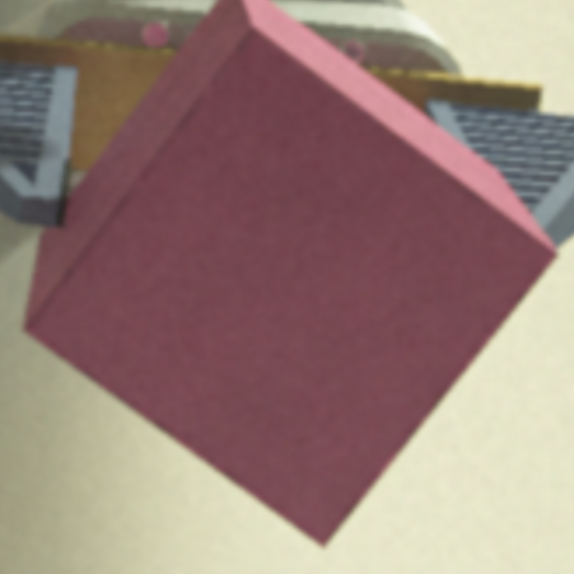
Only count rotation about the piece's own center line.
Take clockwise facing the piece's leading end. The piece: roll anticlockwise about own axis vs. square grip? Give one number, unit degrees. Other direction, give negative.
-31
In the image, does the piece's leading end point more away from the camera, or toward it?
Toward
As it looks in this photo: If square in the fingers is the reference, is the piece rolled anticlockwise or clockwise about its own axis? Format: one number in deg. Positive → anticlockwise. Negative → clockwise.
-31
